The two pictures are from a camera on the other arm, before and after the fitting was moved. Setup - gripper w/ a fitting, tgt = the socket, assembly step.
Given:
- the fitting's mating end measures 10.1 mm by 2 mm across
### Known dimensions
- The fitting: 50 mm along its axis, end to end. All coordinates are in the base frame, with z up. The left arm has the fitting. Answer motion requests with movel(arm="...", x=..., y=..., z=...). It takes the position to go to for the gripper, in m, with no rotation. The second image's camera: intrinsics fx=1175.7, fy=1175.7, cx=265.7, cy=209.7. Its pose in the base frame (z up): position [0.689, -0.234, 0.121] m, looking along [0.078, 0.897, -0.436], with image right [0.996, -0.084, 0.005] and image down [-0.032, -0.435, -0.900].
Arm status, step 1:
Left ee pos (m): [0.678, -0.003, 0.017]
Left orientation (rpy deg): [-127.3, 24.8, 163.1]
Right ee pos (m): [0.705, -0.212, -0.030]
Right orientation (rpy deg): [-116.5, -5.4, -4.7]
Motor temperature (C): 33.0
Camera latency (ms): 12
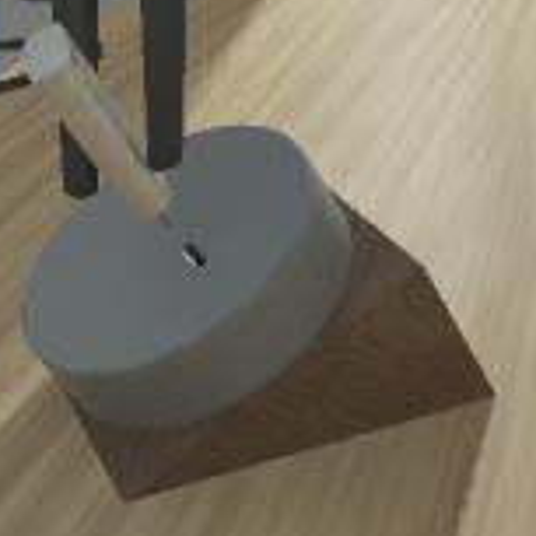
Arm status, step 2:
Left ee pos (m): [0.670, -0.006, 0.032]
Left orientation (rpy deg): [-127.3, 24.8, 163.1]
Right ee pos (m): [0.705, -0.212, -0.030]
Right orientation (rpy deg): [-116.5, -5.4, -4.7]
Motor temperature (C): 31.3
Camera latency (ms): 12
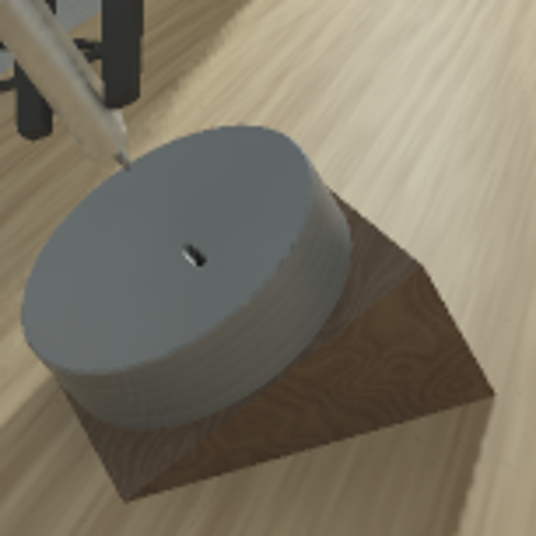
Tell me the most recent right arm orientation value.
[-116.5, -5.4, -4.7]
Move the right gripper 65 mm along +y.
movel(arm="right", x=0.705, y=-0.147, z=-0.030)
